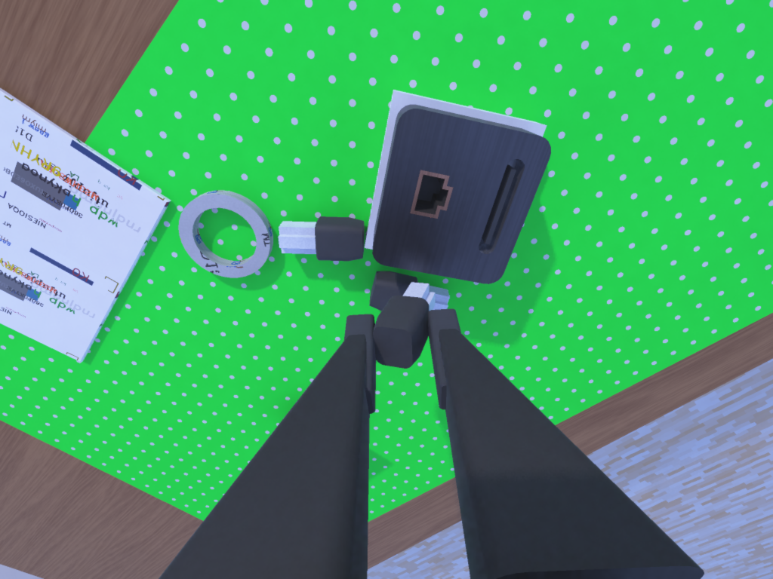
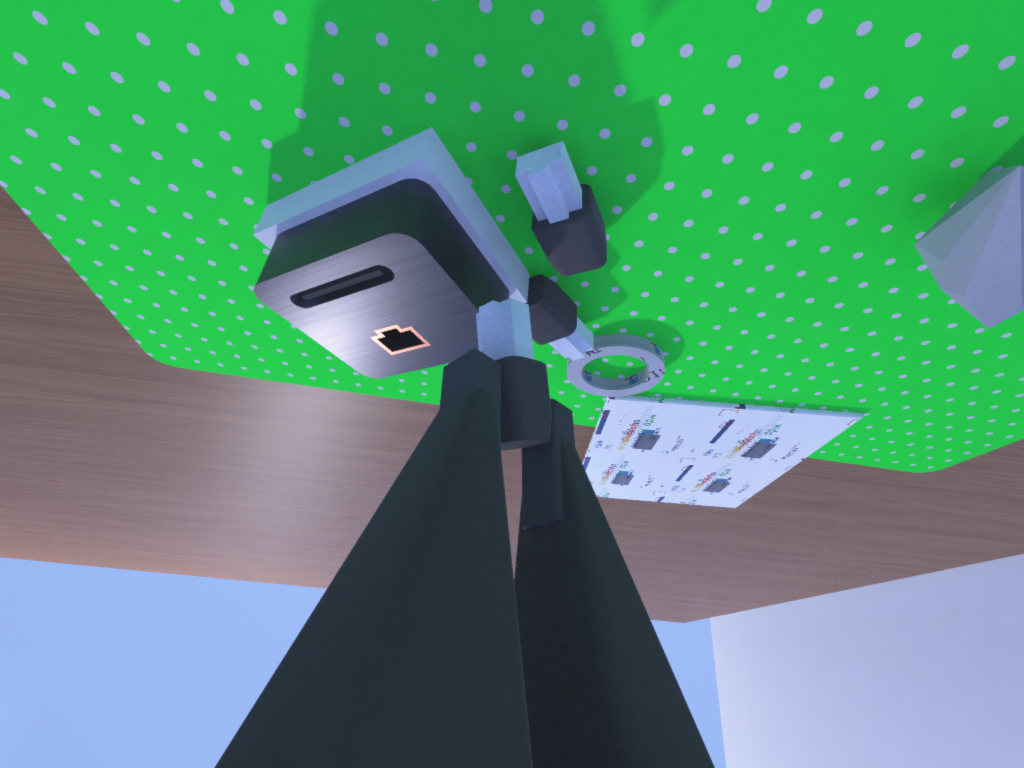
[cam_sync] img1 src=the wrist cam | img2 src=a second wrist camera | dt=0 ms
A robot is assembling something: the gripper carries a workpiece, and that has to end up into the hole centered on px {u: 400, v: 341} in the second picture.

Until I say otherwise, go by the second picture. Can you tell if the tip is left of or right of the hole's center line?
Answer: Right

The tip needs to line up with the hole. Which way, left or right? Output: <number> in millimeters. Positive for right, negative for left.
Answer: -24.7

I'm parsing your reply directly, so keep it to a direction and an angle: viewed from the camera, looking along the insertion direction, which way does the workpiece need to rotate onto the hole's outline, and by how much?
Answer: clockwise 16°

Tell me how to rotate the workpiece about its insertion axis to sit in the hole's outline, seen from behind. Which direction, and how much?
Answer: Clockwise, 16 degrees

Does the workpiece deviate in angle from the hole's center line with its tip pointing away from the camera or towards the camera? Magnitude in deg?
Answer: 14° towards

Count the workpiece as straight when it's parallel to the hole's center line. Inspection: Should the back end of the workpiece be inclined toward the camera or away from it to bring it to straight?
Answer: The back end should be inclined 14° toward the camera.

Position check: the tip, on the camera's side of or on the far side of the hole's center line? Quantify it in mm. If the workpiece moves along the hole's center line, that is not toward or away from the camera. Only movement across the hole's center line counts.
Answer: 27.9 mm to the camera's side

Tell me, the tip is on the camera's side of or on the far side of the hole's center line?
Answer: Camera's side

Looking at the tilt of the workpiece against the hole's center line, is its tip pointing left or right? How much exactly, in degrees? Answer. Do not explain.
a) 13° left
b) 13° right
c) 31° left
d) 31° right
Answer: a

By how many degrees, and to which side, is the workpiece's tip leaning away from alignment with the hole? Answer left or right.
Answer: 13 degrees, left
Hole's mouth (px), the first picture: [429, 195]
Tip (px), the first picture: [420, 296]
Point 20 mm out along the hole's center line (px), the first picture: [435, 214]
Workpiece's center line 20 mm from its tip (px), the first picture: [405, 324]
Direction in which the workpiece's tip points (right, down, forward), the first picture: [0.32, -0.43, 0.84]
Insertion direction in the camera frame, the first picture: [0.01, -0.50, 0.87]
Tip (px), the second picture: [501, 308]
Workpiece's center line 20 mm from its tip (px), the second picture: [509, 387]
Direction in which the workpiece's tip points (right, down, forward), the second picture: [-0.09, -0.97, 0.25]
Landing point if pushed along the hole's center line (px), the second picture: [503, 297]
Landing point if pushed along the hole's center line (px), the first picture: [420, 292]
